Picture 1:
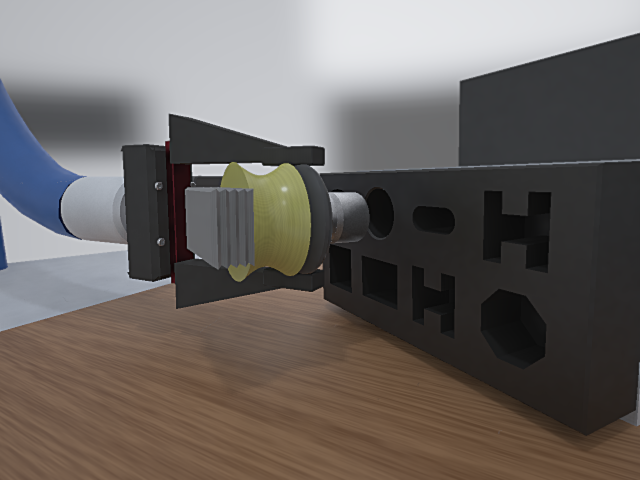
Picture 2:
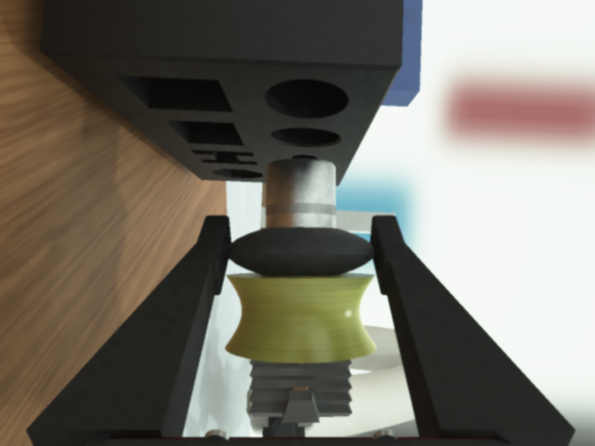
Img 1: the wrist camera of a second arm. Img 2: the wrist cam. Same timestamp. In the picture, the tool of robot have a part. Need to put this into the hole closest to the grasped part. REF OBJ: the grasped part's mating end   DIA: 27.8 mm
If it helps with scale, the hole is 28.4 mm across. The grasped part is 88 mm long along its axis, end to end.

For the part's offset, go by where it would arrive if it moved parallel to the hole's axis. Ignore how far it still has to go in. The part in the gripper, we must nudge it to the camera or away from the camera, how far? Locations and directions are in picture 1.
To the camera, 4.0 mm.
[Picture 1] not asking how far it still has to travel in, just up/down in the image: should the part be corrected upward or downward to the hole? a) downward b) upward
b
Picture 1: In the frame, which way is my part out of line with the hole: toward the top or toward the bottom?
bottom
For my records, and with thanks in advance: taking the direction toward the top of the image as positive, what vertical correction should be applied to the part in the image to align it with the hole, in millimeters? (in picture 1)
+0.8 mm
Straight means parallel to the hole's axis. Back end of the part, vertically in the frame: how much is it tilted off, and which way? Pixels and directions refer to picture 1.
2°, up
